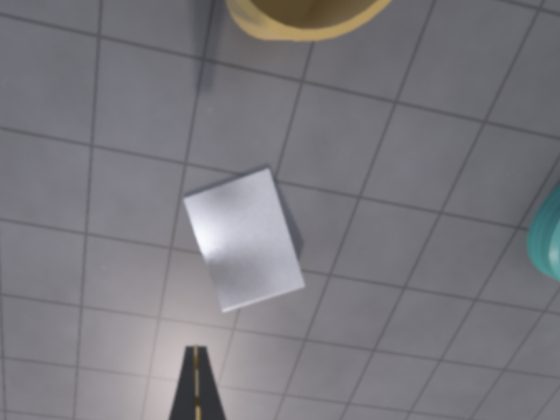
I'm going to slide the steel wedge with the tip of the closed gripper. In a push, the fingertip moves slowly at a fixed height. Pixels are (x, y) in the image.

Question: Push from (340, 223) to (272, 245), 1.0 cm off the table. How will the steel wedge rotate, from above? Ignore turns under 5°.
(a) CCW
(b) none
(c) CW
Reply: b
